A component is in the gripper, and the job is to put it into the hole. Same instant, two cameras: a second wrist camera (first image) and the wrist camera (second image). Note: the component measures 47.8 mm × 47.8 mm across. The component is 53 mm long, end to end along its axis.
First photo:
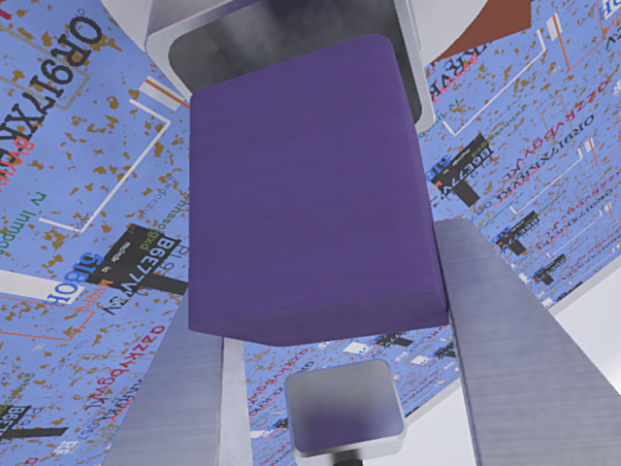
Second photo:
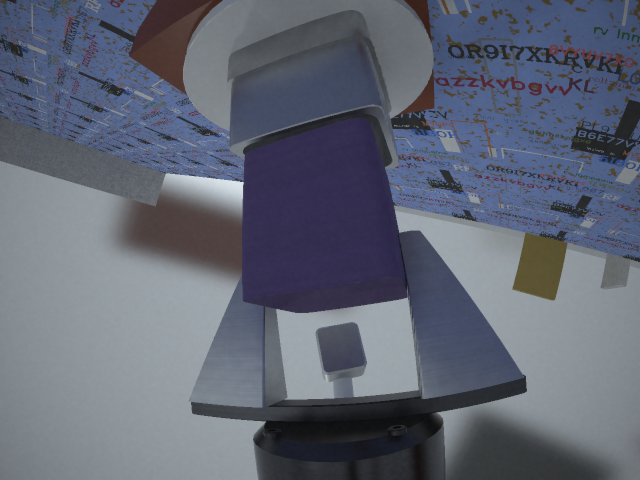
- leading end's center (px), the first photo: (314, 121)
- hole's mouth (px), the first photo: (306, 90)
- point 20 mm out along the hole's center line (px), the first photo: (311, 149)
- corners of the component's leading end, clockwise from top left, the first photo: (180, 95), (387, 26), (419, 142), (269, 179)
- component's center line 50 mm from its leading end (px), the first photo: (334, 313)
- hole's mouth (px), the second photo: (324, 156)
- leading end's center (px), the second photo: (322, 168)
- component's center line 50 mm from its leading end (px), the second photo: (335, 292)
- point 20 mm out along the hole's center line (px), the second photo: (329, 201)
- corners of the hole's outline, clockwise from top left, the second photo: (234, 149), (374, 109), (394, 165), (293, 186)
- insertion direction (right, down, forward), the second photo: [-0.10, -0.98, 0.16]
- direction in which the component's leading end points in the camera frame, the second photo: [-0.08, -0.93, 0.35]
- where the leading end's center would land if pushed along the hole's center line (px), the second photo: (320, 152)
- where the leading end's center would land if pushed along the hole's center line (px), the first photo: (312, 102)
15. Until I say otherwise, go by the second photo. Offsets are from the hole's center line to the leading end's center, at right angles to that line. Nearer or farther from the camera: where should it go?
farther
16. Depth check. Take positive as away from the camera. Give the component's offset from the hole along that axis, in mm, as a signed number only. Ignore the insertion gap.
-4.2
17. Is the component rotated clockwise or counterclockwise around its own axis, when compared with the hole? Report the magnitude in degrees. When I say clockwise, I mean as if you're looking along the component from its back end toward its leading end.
clockwise, 1°
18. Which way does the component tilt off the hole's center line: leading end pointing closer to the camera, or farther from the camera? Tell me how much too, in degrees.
farther, 11°
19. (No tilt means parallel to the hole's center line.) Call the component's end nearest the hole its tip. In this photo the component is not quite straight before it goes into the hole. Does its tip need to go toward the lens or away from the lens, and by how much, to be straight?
Toward the lens, 11°
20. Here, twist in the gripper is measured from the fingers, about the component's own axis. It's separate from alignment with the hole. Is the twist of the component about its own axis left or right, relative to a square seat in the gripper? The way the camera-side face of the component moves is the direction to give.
left
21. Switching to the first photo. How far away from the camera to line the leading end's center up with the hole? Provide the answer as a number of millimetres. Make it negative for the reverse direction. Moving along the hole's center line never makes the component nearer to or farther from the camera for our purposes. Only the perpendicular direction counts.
-4.1
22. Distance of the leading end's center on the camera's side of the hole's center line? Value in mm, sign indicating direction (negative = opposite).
-4.1
